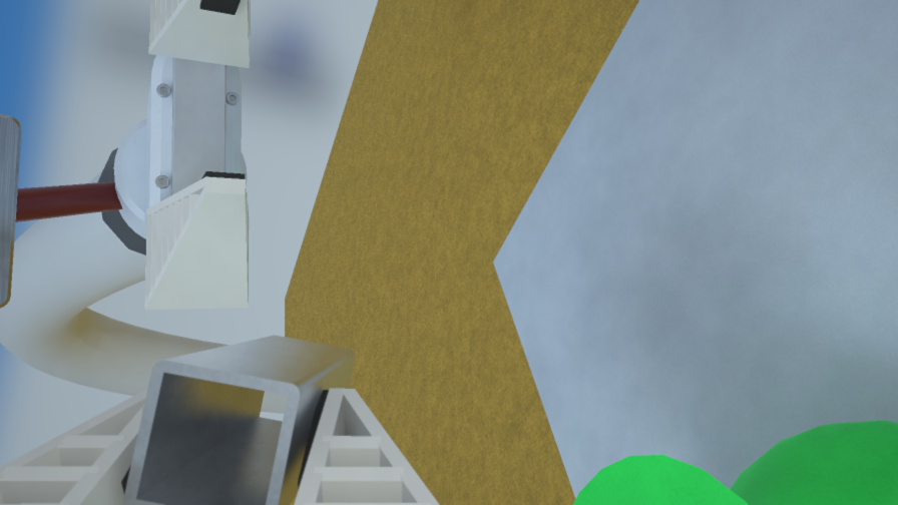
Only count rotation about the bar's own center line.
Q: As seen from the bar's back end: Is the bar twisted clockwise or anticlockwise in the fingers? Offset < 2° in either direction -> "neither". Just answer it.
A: Clockwise
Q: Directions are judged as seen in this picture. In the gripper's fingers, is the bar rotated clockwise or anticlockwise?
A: Clockwise
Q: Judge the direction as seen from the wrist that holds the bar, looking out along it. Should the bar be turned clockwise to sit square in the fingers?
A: No
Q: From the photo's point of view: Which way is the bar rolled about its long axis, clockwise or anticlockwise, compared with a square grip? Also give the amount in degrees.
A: Clockwise, 9.9°
